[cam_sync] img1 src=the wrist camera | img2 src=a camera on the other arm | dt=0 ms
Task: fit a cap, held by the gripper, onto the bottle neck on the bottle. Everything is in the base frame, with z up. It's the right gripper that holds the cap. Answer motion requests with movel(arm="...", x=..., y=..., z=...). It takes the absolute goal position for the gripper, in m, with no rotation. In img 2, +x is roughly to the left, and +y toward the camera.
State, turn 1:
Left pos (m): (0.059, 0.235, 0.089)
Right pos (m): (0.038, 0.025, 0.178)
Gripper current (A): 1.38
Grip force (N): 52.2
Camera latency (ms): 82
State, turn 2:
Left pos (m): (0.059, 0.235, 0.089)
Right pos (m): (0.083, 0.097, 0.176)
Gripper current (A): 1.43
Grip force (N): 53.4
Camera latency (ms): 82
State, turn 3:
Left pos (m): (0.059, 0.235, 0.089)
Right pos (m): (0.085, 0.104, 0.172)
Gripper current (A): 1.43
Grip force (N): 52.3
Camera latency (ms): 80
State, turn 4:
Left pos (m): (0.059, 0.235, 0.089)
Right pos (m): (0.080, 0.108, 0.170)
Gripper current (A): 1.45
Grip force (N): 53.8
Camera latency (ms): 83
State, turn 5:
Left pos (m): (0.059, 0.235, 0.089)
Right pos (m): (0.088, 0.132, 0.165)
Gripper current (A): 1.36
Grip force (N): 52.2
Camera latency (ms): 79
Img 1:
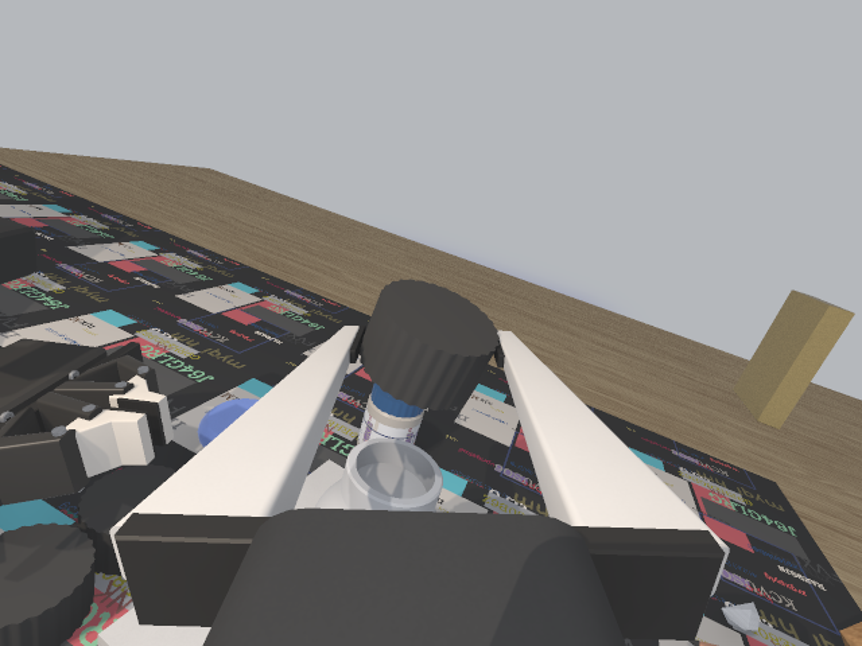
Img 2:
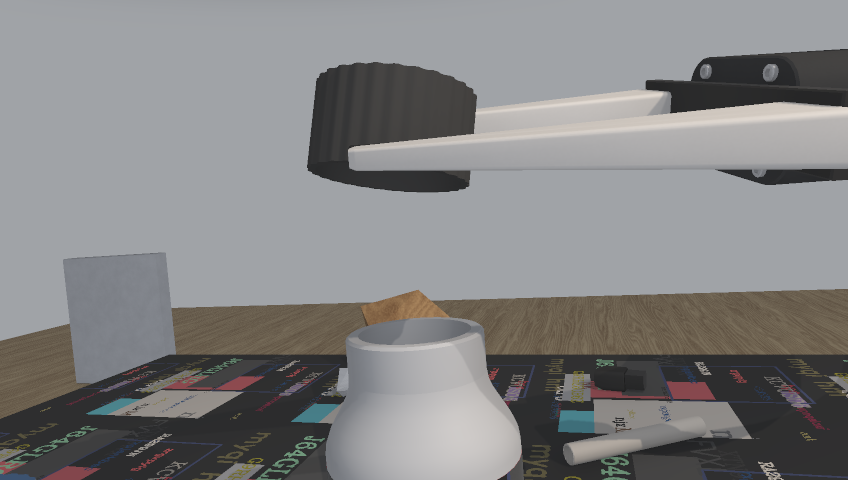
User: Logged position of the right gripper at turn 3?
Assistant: (0.085, 0.104, 0.172)

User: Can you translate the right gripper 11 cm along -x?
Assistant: movel(arm="right", x=-0.022, y=0.132, z=0.165)
